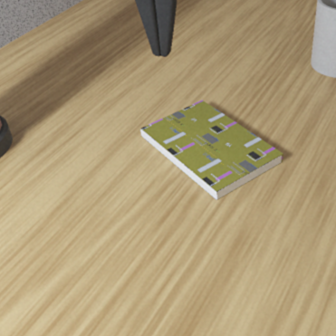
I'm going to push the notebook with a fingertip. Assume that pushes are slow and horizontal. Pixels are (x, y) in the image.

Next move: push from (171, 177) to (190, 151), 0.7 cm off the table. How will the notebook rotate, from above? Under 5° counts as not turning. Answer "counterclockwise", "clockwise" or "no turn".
clockwise
